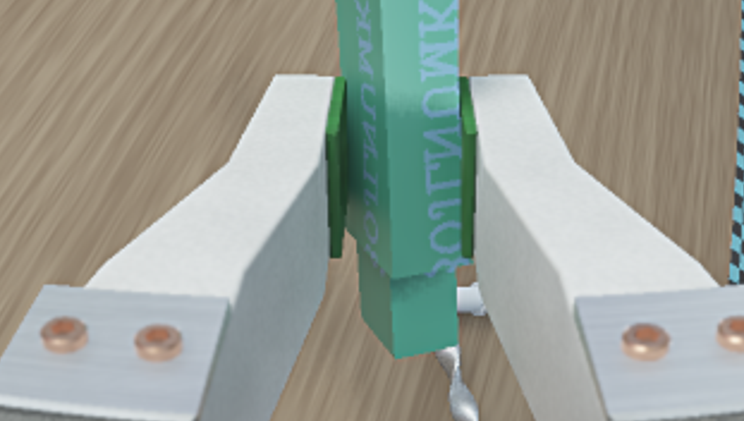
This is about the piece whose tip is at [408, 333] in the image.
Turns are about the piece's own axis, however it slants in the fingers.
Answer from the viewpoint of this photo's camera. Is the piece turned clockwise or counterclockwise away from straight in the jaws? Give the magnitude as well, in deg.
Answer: Counterclockwise, 20°

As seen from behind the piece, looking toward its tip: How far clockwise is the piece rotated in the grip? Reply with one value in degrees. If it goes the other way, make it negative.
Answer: -20

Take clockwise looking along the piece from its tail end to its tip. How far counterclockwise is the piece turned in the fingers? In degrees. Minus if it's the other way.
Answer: 20
